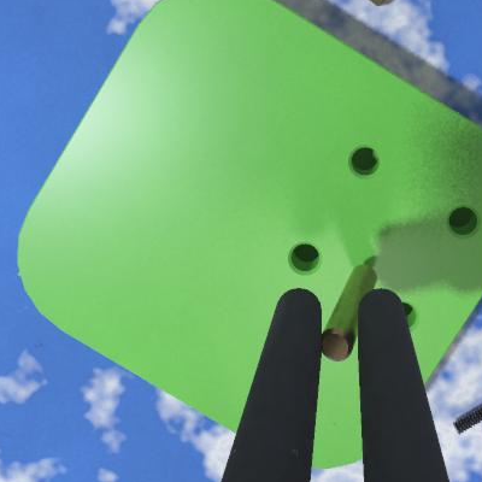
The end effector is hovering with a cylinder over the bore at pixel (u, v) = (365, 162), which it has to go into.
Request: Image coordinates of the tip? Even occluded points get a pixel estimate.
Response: x=364, y=276

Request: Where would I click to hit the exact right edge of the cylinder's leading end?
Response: x=374, y=276

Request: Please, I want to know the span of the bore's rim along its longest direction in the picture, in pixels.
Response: 29 px

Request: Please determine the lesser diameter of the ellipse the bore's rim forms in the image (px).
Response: 28 px

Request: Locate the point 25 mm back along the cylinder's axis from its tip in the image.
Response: x=340, y=332

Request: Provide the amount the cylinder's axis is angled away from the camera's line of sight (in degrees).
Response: 23°

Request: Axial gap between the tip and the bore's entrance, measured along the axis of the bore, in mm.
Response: Can't tell exactly when looking along the axis: roughly 0 to 10 mm. A side view would help.

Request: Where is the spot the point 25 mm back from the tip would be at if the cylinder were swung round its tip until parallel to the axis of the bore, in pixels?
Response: x=368, y=335

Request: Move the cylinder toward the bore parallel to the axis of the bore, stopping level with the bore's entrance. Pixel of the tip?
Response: x=363, y=269

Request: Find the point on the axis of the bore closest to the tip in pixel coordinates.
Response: x=366, y=166

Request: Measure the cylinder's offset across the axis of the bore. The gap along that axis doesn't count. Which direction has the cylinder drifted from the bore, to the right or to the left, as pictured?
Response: It has drifted to the left.

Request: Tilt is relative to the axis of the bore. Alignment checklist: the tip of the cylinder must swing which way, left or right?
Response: left

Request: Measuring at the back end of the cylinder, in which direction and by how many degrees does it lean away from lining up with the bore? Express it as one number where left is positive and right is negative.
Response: +10°

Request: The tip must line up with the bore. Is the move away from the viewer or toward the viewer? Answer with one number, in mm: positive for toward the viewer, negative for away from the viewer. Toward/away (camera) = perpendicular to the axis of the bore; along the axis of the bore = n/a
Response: 22.6

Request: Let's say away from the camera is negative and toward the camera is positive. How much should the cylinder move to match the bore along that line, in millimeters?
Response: +22.6 mm

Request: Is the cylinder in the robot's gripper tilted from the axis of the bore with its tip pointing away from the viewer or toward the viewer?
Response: Away
